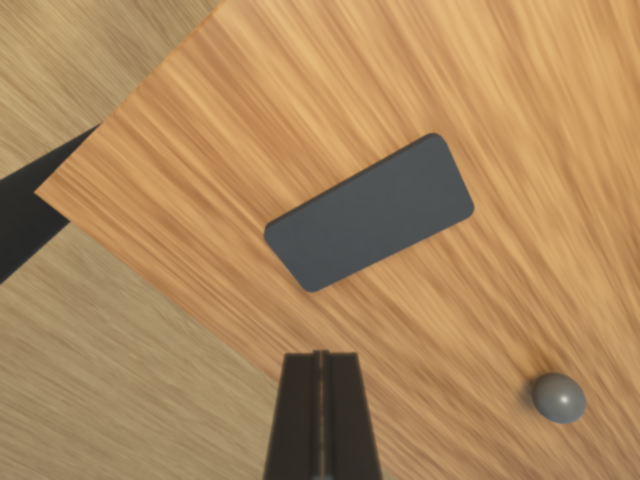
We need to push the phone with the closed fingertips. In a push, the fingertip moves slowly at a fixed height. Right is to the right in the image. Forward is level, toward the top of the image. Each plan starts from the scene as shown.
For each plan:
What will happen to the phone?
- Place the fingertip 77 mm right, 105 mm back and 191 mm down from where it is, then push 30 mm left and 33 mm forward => It slides along with almost no turn.
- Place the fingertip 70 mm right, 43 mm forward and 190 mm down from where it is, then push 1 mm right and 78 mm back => It slides, and turns clockwise by about 20° (seen from above).
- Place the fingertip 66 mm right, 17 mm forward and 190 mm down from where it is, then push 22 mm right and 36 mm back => It slides, and turns clockwise by about 20° (seen from above).
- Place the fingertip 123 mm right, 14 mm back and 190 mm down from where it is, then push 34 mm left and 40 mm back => It slides, and turns clockwise by about 10° (seen from above).
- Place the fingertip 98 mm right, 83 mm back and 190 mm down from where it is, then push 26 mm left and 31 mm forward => It slides, and turns counterclockwise by about 20° (seen from above).
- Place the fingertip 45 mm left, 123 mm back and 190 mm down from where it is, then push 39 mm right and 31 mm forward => It slides along with almost no turn.
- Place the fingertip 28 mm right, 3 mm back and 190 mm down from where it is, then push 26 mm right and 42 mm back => It slides, and turns clockwise by about 25° (seen from above).
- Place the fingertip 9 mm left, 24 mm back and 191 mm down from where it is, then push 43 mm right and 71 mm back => It slides, and turns counterclockwise by about 45° (seen from above).
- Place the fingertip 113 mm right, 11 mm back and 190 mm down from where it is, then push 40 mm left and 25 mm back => It slides along with almost no turn.
